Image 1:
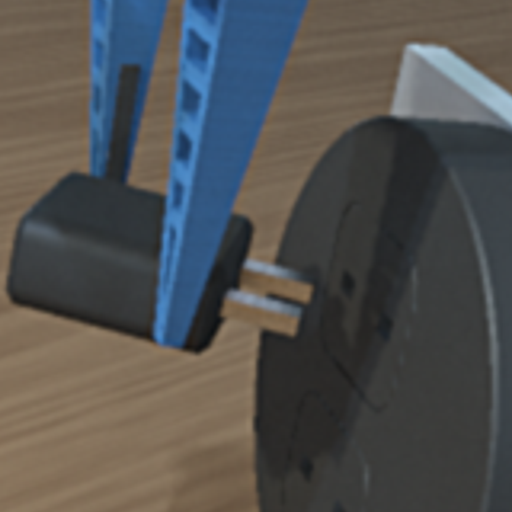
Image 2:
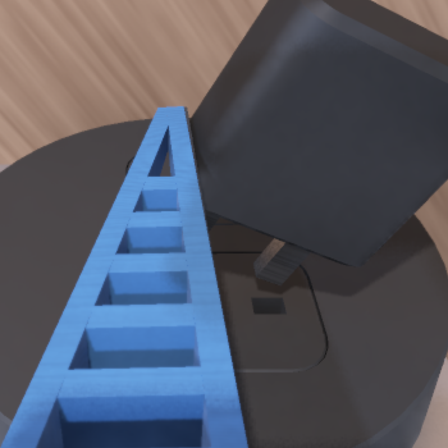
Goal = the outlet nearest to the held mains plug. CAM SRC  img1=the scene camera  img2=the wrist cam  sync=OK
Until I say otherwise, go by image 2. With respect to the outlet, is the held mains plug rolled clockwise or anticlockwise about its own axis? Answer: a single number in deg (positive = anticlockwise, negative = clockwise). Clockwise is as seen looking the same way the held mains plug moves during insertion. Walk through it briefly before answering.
Across its tip, its midline runs from (164, 238) to (277, 280)
Matched to the outlet, that would run from (164, 237) to (277, 281)
So it's rolled about 2° anticlockwise
So: 2
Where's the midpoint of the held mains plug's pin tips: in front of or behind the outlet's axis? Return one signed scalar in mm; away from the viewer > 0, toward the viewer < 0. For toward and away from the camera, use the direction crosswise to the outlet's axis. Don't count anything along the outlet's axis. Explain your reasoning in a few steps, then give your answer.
Image 2: tip at (222, 259), outlet at (219, 305)
Image 1: tip at (308, 306), outlet at (365, 305)
Let g be the gap along the axis, d the offset away from image 2's camera, and s the offset to the right in image 2
s ≈ 0.0 mm
In image 2 it looks 9.6 mm out along the axis: 0.69 g + 0.73 d = 9.6
In image 1 it looks 0.8 mm across the axis (down is positive): 0.86 d - 0.52 s = 0.8
Solving: g = 12.9 mm, d = 0.9 mm
So: 0.9
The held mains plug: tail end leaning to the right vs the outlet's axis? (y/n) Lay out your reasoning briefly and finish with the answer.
Tip at (222, 259)
50 mm back along its center line: (367, 79)
If it were straight, that would be at (236, 47)
The difference has a component of 136.1 px to the right
At about 5.84 px/mm, that's 136.1 / 5.84 = 23.3 mm
Its tail end leans asin(23.3 / 50) = 28° that way, so its tip points to the left
So: yes
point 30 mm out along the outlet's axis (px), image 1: (233, 299)
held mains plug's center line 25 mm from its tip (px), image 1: (194, 275)
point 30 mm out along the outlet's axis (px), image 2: (226, 199)
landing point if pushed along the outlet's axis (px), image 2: (219, 302)
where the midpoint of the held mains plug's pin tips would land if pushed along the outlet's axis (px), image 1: (364, 308)
